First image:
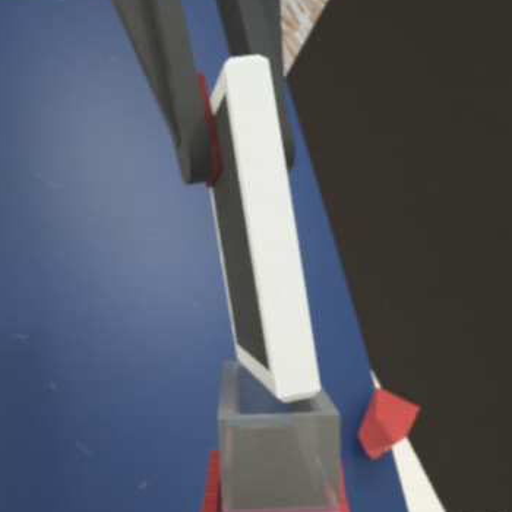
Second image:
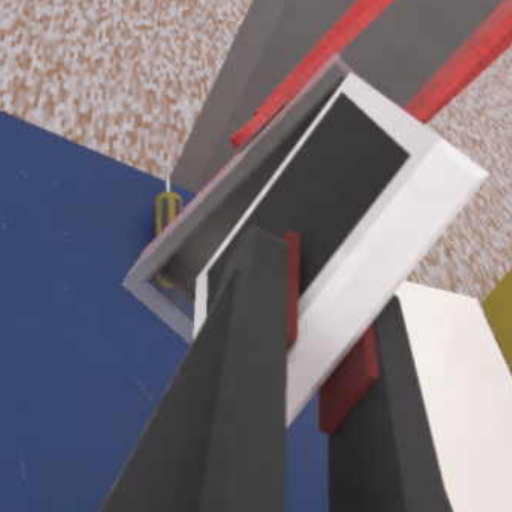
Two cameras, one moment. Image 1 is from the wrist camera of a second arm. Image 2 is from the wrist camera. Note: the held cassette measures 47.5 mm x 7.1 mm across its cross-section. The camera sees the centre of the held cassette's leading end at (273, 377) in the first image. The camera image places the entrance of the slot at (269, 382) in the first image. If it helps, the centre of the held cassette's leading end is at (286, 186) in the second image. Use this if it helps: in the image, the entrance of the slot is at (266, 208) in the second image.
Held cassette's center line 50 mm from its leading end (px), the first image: (232, 122)
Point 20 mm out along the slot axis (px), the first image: (266, 284)
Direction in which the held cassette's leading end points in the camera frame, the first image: [0.16, 0.99, 0.05]
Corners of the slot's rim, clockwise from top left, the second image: (341, 82), (390, 130), (195, 326), (146, 283)
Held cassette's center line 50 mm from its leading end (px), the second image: (326, 303)
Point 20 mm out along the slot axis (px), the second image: (263, 236)
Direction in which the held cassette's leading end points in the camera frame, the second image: [-0.12, -0.26, 0.96]
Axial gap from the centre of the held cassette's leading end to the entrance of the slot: 2 mm
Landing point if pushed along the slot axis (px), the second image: (286, 184)
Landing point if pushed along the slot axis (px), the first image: (273, 388)
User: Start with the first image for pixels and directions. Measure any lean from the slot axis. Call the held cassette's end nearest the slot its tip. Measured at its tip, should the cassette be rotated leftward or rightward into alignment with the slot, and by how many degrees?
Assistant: Leftward, 7°
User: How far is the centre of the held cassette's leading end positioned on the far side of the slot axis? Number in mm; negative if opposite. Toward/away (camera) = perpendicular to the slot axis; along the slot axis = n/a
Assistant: -6
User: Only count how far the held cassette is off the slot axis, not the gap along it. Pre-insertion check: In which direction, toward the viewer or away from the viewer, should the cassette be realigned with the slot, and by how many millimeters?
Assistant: Away from the viewer, 6 mm
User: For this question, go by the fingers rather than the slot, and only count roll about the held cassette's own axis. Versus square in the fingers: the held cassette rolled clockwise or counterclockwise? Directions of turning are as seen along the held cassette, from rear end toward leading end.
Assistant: Clockwise
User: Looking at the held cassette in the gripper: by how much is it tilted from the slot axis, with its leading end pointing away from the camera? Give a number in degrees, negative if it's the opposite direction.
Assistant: 1
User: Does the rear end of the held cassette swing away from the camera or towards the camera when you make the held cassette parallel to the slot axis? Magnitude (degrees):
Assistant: Away, 1 degree
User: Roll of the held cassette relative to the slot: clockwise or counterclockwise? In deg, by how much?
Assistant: Counterclockwise, 8 degrees
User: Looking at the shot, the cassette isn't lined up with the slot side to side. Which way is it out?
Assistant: Right
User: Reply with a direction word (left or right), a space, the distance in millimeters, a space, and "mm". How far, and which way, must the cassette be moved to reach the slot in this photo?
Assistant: left 1 mm
